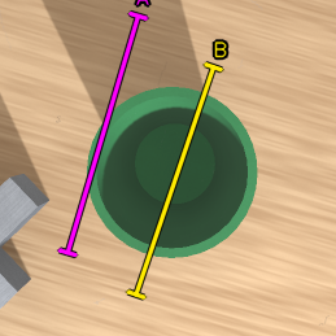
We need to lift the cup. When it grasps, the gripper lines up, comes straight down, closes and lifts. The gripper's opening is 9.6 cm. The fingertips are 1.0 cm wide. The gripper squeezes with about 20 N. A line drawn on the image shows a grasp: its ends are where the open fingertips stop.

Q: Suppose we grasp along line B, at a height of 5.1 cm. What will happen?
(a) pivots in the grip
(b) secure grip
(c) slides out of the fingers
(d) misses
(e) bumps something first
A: b
